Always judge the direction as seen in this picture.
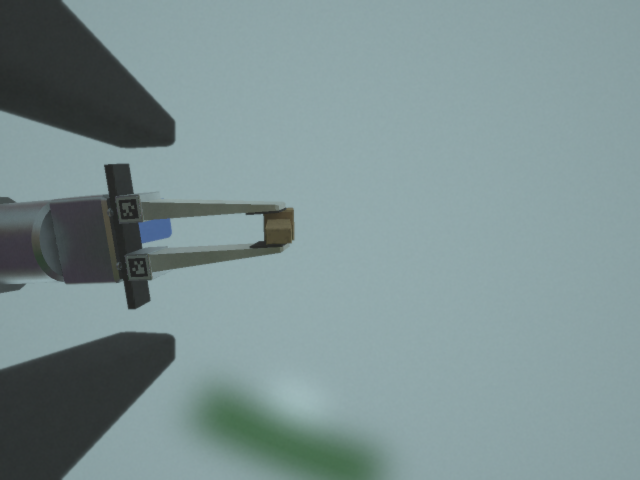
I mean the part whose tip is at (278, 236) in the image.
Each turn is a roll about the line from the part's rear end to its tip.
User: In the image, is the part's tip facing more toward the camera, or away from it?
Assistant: Toward
